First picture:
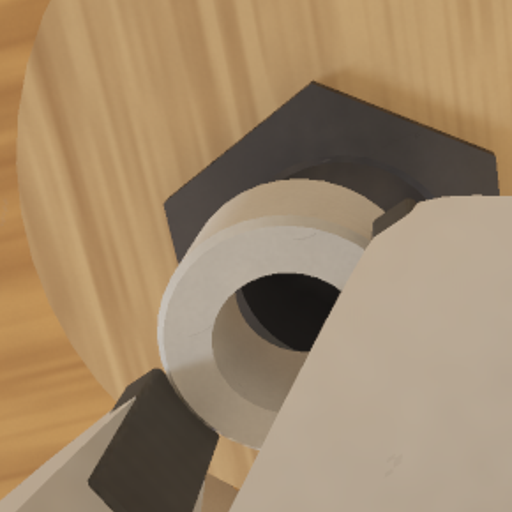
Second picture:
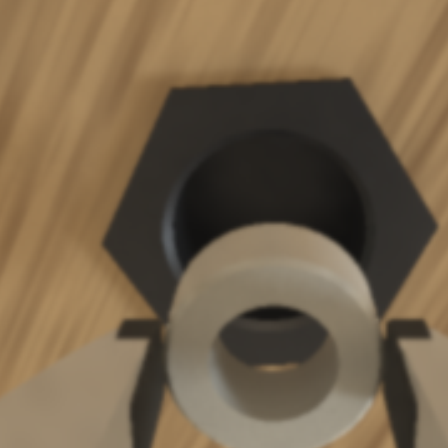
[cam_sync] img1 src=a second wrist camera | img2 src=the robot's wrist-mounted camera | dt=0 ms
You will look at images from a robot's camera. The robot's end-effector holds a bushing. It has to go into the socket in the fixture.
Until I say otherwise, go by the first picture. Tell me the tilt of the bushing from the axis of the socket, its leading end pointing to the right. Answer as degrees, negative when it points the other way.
0
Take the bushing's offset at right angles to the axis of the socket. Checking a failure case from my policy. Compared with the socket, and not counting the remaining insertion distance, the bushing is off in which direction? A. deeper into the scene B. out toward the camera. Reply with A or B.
B
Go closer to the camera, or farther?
Farther.
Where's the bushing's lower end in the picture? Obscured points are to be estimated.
(303, 291)
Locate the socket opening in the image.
(343, 269)
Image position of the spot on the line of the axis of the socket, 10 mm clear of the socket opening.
(341, 292)
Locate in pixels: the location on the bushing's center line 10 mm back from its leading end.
(296, 320)
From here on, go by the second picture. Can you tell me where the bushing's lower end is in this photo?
(273, 319)
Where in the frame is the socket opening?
(269, 235)
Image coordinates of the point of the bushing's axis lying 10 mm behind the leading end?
(273, 344)
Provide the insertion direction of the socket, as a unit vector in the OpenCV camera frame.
[0.00, -0.39, 0.92]
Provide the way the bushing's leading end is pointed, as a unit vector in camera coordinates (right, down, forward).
[-0.01, -0.39, 0.92]
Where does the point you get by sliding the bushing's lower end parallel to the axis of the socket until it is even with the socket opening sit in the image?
(273, 271)
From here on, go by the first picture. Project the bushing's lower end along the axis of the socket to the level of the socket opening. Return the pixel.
(314, 239)
